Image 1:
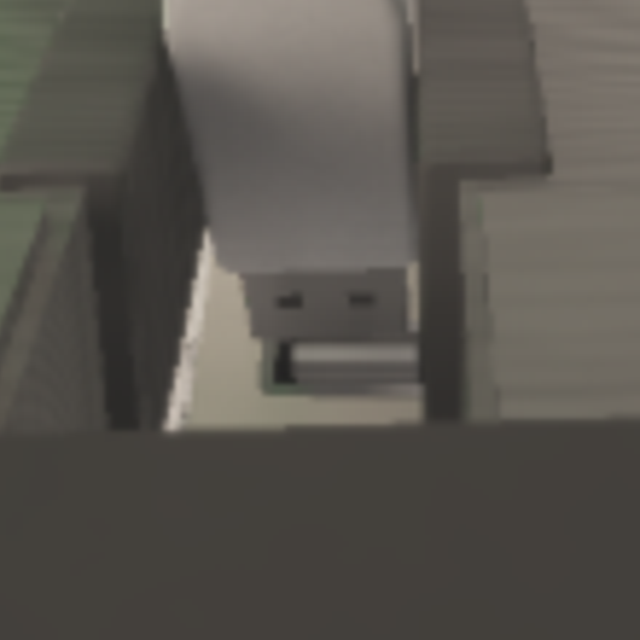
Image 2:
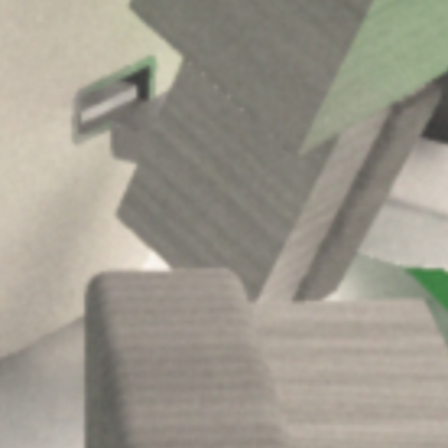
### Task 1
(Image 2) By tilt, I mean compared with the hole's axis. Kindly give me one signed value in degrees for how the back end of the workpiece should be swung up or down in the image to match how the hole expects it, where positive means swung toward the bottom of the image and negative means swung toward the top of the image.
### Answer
+4°
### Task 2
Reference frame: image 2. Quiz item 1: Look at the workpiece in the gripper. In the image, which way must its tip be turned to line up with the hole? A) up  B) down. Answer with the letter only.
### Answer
A
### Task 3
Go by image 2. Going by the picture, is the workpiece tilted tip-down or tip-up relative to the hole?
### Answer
tip-down
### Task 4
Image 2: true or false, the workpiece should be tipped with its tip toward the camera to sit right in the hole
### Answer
true
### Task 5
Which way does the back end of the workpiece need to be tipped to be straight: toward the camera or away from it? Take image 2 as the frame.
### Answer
The back end needs to be tipped away from the camera.
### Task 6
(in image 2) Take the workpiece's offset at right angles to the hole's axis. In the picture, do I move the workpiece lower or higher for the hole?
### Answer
Move it higher in the picture.
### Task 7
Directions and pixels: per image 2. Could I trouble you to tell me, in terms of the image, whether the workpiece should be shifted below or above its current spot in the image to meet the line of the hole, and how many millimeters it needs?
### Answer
Above, 0.9 mm
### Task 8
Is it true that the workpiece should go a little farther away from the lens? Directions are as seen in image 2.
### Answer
No
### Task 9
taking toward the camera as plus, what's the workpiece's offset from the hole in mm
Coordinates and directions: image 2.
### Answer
-2.6 mm
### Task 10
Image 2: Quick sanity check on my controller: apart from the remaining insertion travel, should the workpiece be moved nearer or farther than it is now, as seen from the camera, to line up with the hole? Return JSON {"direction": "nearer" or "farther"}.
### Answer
{"direction": "nearer"}
